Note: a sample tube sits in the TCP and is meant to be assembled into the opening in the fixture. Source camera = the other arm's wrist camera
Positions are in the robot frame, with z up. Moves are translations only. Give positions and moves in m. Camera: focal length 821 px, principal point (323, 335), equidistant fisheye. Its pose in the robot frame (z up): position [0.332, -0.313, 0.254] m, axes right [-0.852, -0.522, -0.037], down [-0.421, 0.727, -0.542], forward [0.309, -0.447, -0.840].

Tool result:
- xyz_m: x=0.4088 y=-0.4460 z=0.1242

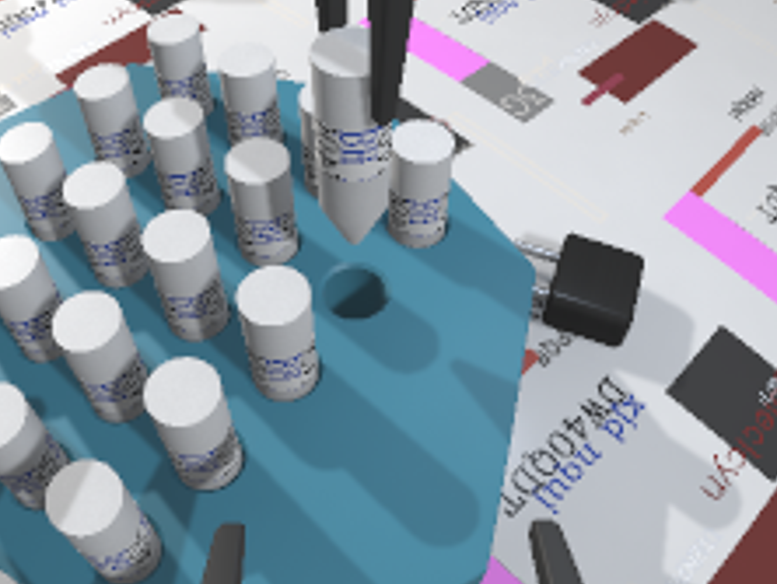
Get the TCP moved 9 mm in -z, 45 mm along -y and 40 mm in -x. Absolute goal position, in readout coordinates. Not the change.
x=0.3688 y=-0.4910 z=0.1152
